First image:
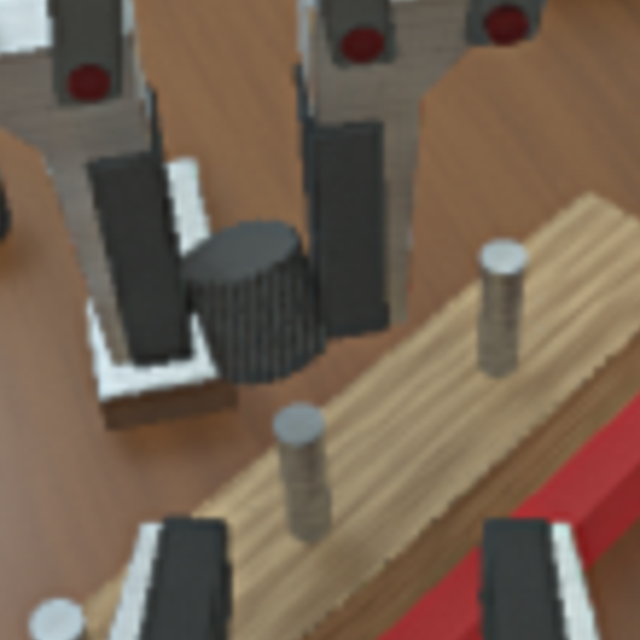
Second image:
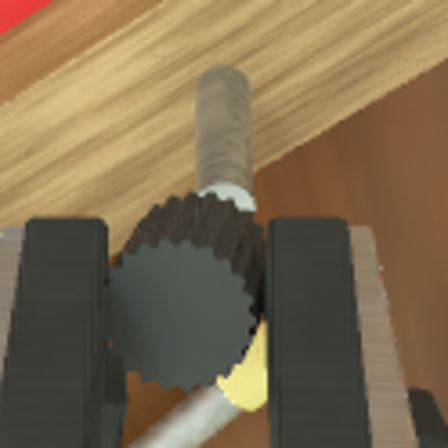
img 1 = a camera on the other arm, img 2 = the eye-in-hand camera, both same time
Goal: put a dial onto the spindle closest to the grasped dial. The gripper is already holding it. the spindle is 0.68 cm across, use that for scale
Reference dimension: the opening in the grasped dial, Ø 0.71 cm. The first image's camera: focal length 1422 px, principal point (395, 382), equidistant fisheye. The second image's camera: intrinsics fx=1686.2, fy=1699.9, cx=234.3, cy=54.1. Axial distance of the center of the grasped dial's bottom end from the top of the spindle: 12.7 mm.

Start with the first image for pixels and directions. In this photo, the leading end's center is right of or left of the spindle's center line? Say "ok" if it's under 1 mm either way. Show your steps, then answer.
Leading end at (271, 350), spindle at (299, 424)
Gap along the axis ≈ 12.7 mm
Pushed straight on, it lands at (278, 411)
Its miss has a component of 18.7 px left
Scale that way ≈ 7.41 px/mm
Offset = 18.7 / 7.41 = 2.5 mm
So: left
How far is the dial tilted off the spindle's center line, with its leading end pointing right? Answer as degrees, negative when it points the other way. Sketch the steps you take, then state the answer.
Leading end at (271, 350)
10 mm back along its center line: (249, 285)
If it were straight, that would be at (264, 298)
The difference has a component of 13.7 px left
At about 8.05 px/mm, that's 13.7 / 8.05 = 1.7 mm
Its back end leans asin(1.7 / 10) = 10° that way, so its leading end points right
So: 10
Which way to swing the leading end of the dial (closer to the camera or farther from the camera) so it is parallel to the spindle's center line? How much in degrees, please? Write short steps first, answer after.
If it were straight, the dial would be seen about 41° from end-on
It's seen about 60° from end-on
Its back end leans 60 - 41 = 19° farther from the camera, so its leading end points closer to the camera
So: 19 degrees farther
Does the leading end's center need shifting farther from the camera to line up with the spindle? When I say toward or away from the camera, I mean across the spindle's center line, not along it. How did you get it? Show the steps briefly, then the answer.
The first image: leading end at (271, 350), spindle at (299, 424)
The second image: leading end at (201, 261), spindle at (224, 208)
Let g be the gap along the axis, d the offset away from the first image's camera, and s the offset to the right in the first image
s ≈ -2.5 mm
In the first image it looks 9.7 mm out along the axis: 0.61 g + 0.79 d + 0.01 s = 9.7
In the second image it looks 5.6 mm out along the axis: 0.61 g - 0.79 d + 0.04 s = 5.6
Solving: g = 12.6 mm, d = 2.5 mm
So: no
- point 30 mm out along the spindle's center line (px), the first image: (282, 269)
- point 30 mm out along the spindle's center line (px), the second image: (225, 396)
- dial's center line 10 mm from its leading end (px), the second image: (185, 296)
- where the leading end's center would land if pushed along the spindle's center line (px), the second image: (202, 189)
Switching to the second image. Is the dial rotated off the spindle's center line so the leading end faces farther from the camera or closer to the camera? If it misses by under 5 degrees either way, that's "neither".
farther
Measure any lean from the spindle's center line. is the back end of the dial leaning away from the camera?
no
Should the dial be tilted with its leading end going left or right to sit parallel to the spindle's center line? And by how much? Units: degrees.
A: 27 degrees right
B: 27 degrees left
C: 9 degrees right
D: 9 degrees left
D
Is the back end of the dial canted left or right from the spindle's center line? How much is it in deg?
9 degrees left
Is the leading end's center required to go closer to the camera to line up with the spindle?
no
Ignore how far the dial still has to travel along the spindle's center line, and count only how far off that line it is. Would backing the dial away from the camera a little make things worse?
No
